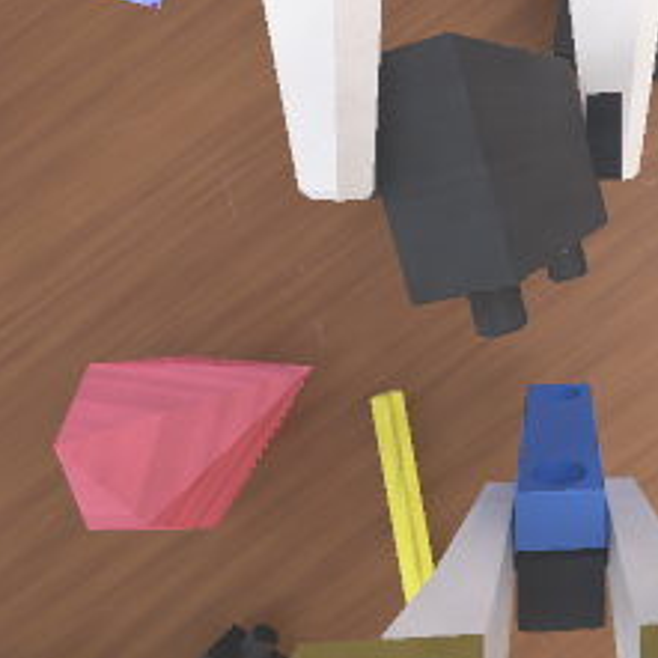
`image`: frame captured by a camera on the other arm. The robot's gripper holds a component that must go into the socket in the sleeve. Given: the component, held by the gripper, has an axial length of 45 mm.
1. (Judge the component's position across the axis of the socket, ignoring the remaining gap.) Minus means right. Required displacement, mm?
-3 mm

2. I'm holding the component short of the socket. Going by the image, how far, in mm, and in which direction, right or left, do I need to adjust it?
3 mm, right

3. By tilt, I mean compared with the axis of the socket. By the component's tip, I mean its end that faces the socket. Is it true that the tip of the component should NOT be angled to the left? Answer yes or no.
no

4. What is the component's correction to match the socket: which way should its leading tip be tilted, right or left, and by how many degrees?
Left, 13 degrees
